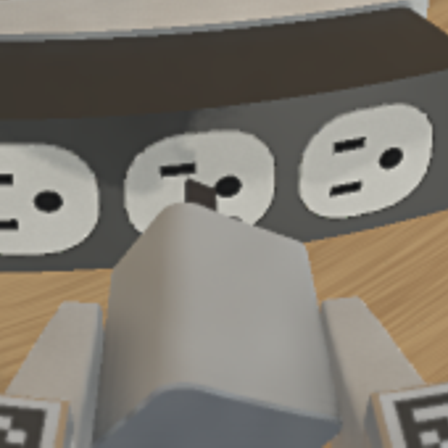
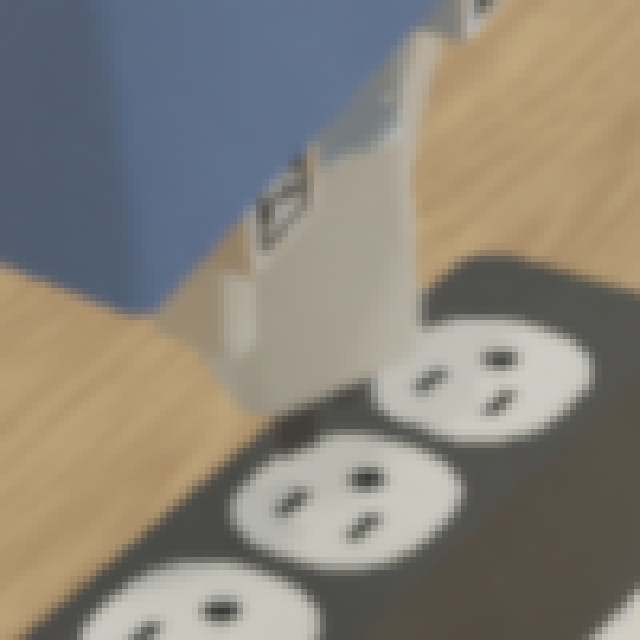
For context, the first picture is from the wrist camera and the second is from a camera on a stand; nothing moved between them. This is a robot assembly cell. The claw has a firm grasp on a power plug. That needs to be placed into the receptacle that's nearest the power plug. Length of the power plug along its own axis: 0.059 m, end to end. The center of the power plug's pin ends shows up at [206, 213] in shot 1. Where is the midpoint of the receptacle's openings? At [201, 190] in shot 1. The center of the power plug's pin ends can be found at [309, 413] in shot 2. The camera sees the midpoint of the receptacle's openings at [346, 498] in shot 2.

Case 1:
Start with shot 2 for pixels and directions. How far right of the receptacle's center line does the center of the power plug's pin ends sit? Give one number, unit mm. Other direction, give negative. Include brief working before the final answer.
Tip at [309, 413], receptacle at [346, 498]
Gap along the axis ≈ 15.4 mm
Pushed straight in, it lands at [313, 497]
Its miss has a component of 32.9 px left
Scale that way ≈ 6.6 px/mm
Offset = 32.9 / 6.6 = 5.0 mm
Answer: -5.0

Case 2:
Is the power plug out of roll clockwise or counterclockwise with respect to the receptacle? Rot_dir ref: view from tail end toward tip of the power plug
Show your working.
Across its tip, its midline runs from [260, 433] to [357, 392]
Matched to the receptacle, that would run from [279, 447] to [338, 379]
So it's rolled about 29° clockwise
Answer: clockwise

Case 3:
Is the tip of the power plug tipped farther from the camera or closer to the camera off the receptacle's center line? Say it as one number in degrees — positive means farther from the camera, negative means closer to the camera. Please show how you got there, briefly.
If it were straight, the power plug would be seen about 57° from end-on
It's seen about 45° from end-on
Its tail end leans 57 - 45 = 12° closer to the camera, so its tip points farther from the camera
Answer: 12
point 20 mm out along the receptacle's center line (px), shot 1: [223, 241]
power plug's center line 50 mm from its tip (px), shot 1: [214, 403]
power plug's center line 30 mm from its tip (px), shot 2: [293, 266]
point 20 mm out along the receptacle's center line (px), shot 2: [341, 388]
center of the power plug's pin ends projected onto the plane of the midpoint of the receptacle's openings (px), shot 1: [191, 175]

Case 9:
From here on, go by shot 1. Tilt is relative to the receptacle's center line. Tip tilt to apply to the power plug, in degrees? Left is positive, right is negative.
+12°

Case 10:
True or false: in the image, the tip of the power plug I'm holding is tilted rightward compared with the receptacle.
True

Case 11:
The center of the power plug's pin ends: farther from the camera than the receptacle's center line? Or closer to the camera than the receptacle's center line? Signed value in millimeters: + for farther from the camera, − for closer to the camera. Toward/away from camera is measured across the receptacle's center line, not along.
-4.9

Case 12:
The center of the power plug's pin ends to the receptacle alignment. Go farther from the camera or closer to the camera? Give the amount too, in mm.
farther, 4.9 mm
